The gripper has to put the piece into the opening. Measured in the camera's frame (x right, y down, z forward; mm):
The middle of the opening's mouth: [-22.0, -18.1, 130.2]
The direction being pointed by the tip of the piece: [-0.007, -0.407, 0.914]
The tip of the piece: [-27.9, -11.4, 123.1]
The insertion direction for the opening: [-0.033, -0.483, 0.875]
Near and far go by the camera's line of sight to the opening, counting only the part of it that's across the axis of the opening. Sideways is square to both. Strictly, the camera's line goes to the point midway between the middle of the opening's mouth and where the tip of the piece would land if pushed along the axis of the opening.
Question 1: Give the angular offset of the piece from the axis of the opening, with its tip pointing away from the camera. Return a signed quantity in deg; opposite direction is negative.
3.9
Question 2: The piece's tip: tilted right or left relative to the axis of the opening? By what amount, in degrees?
Right, 3.3 degrees
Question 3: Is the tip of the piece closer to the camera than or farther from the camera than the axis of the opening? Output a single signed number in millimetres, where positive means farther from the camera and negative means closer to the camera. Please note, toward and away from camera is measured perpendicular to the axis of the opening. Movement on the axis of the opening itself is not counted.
4.7
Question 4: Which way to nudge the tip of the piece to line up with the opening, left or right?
Right
